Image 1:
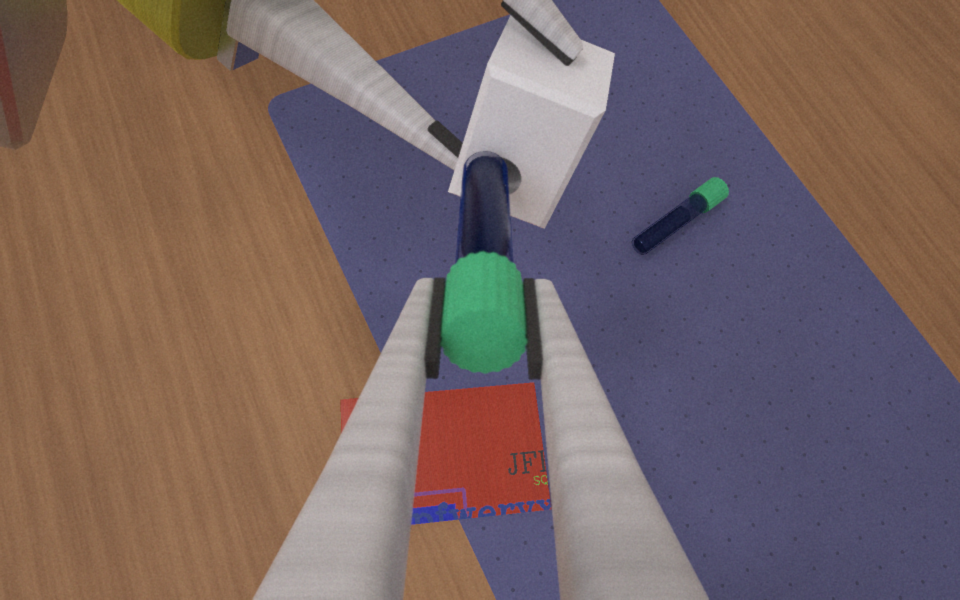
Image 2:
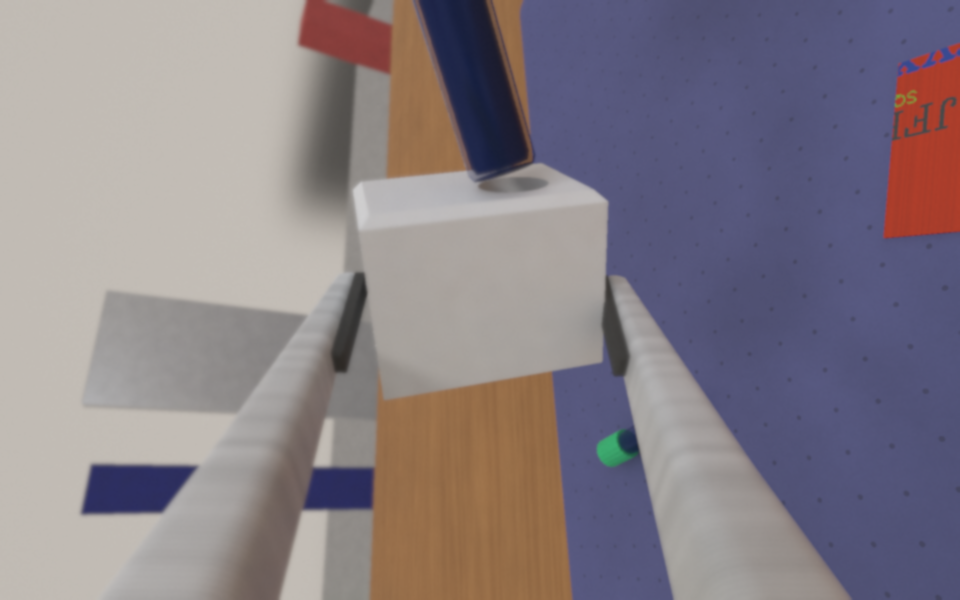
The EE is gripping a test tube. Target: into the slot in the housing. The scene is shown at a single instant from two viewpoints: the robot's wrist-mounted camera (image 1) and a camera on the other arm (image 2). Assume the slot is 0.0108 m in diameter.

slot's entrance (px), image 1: (498, 176)
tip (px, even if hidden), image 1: (485, 170)
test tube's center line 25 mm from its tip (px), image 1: (484, 228)
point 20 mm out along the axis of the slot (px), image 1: (478, 232)
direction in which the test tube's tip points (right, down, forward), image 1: [0.01, -0.62, 0.79]
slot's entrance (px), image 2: (513, 184)
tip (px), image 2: (503, 172)
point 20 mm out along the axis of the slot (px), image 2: (508, 40)
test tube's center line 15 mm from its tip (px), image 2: (471, 65)
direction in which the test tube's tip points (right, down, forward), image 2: [0.30, 0.91, 0.29]
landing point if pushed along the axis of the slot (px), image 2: (504, 190)
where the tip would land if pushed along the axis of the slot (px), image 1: (487, 163)
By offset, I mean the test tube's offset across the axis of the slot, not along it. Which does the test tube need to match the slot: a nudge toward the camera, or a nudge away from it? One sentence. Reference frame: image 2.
It needs a nudge away from the camera.
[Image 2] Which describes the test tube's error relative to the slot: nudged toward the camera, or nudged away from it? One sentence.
It's nudged toward the camera.
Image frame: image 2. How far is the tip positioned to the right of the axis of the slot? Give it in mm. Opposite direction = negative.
-1.3
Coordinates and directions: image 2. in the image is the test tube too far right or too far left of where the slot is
too far left
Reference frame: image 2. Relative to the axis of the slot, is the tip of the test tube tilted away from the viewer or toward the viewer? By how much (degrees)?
5° toward
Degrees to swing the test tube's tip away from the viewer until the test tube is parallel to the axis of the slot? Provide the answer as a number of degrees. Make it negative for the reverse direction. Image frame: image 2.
+5
